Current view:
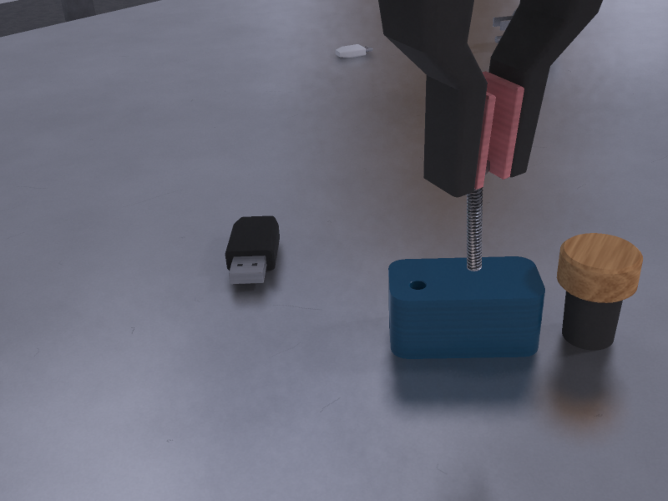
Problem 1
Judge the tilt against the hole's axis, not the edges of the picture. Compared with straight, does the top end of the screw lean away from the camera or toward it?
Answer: toward
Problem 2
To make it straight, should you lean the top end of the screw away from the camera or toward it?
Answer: away
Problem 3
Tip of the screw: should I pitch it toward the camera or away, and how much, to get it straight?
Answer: Toward, 3°
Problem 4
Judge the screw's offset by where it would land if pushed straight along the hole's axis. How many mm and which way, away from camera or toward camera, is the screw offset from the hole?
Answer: 17.5 mm toward the camera.
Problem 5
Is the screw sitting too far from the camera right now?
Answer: No
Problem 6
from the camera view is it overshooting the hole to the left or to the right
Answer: to the right
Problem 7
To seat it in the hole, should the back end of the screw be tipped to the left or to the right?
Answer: right
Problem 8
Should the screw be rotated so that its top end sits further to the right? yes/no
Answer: yes
